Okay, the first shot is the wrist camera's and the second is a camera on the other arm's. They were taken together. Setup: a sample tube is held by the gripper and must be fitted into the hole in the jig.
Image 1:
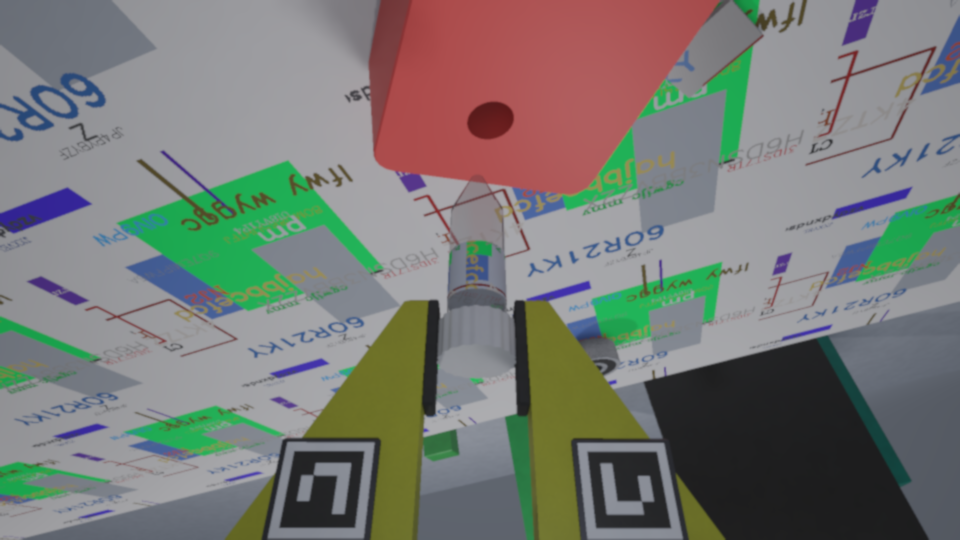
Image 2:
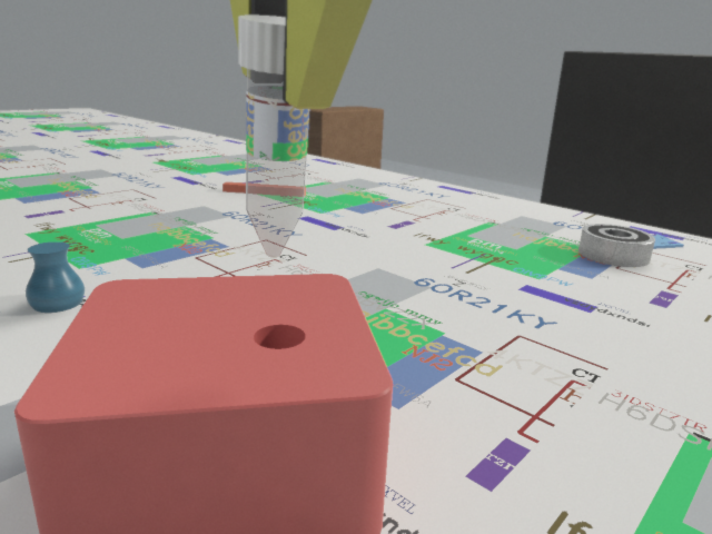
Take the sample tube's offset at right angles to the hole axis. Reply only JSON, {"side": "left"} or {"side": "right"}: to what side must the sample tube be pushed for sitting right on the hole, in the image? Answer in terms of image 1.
{"side": "right"}

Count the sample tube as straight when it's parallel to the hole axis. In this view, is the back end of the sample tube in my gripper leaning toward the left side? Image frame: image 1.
Yes

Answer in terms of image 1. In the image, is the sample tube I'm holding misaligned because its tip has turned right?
Yes

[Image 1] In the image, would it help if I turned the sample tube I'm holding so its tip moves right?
No

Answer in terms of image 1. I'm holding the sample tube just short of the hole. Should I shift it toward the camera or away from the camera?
I should shift it away from the camera.

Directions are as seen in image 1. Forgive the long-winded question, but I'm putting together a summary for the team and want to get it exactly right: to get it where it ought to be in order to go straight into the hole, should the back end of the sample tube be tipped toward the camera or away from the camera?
Away
